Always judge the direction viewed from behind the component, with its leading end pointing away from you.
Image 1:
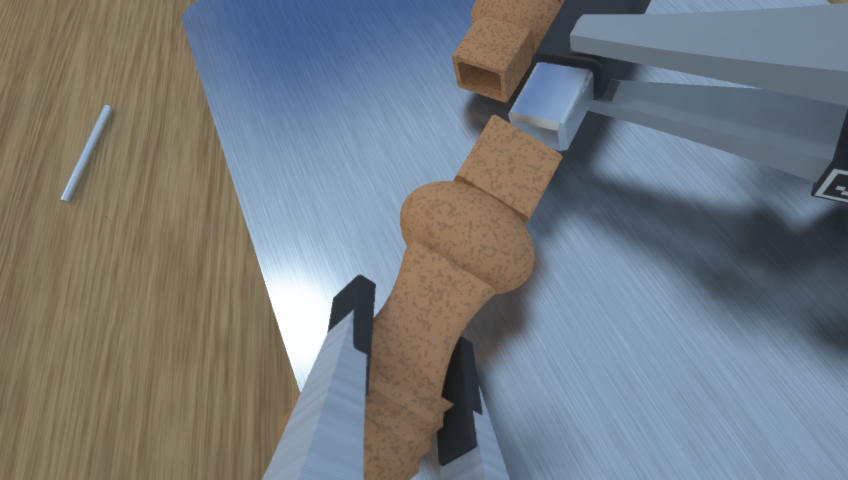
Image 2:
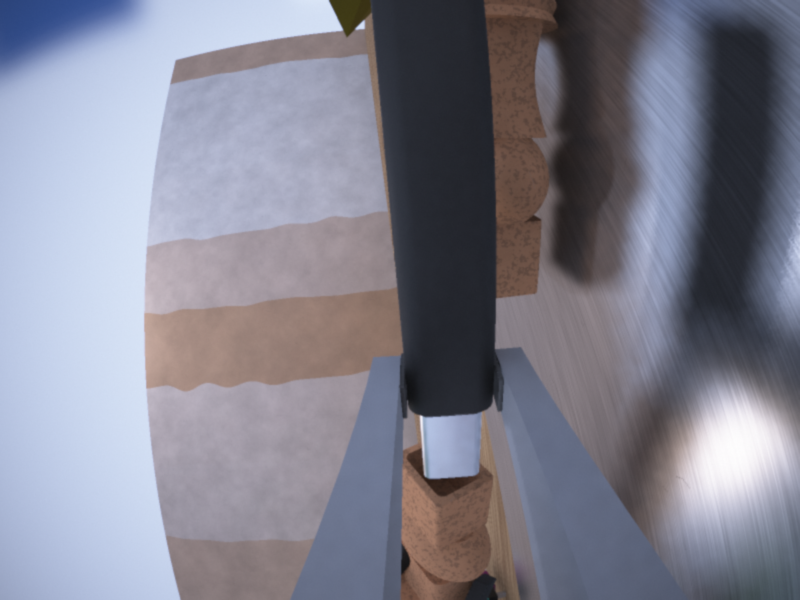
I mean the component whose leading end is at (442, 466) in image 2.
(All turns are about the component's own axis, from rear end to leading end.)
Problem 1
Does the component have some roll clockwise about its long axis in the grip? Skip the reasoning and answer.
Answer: No
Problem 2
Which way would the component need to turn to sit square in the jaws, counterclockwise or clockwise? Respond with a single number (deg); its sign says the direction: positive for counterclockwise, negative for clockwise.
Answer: -25
